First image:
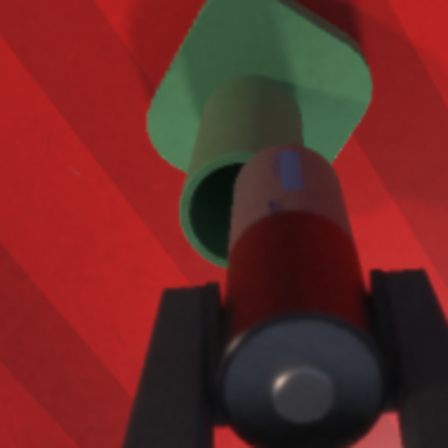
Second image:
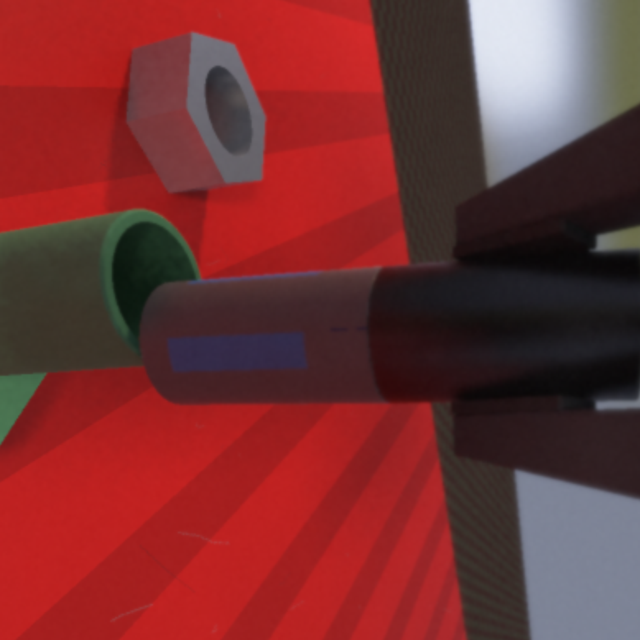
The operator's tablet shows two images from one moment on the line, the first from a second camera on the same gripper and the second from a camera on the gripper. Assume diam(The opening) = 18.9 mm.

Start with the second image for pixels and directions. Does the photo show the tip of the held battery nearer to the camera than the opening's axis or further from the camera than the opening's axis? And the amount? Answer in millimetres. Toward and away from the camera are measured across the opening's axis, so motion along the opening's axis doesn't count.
further, 1.1 mm

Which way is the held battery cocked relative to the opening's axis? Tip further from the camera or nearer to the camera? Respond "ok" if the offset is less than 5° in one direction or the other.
ok

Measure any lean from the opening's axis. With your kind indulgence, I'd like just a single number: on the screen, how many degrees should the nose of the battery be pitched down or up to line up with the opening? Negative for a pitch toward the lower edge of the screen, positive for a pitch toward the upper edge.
-2°

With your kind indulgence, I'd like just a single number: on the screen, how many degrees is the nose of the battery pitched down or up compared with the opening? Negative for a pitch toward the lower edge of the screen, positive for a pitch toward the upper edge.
+2°

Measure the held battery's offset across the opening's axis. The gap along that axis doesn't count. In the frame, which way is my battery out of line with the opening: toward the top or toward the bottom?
bottom

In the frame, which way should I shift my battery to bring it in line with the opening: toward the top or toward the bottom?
top
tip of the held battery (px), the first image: [287, 195]
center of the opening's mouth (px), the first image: [244, 214]
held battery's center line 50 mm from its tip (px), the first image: [298, 327]
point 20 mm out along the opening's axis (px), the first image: [239, 265]
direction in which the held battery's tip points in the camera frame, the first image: [-0.06, -0.40, 0.91]
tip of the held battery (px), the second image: [177, 344]
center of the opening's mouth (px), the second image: [159, 288]
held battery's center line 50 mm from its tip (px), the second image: [514, 330]
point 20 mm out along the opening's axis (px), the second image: [279, 274]
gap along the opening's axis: 0.6 mm
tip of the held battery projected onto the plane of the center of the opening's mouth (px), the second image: [173, 344]
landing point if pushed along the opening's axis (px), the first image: [287, 194]
